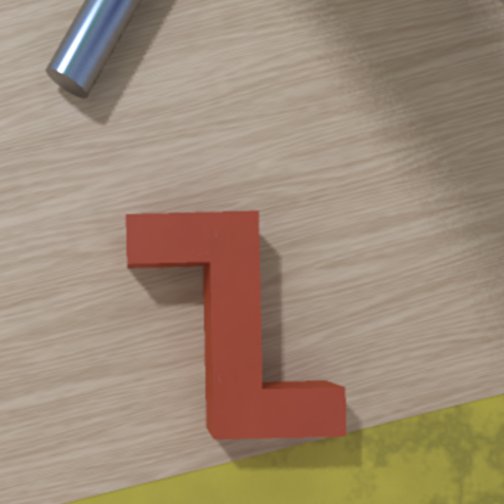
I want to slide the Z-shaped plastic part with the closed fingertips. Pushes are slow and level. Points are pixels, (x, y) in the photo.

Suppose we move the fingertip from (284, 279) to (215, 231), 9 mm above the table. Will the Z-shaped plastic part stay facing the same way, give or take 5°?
No
